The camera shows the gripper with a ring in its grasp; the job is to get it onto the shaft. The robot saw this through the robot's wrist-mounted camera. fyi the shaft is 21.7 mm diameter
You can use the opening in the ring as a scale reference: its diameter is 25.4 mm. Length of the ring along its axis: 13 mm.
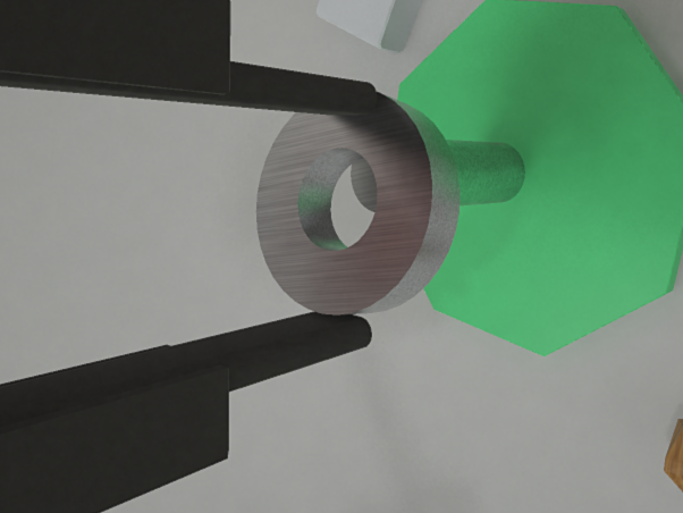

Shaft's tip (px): [378, 174]
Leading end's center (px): [367, 204]
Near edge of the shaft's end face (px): [408, 172]
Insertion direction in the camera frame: [0.61, -0.04, 0.79]
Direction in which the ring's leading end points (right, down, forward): [0.54, 0.11, 0.84]
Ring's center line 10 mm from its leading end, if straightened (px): [340, 206]
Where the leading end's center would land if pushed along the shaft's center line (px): [396, 202]

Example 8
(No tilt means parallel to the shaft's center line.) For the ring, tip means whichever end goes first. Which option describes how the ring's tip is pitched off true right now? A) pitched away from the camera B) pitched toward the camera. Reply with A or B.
A

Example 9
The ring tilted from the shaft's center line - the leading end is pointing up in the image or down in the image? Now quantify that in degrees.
Down, 9°

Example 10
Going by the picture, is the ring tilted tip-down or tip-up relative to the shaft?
tip-down

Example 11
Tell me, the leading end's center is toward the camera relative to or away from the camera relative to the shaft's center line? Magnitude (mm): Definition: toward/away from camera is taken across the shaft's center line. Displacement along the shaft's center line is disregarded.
Toward, 6 mm

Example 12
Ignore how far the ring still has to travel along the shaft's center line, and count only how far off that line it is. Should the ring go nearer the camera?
No
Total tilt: 10°
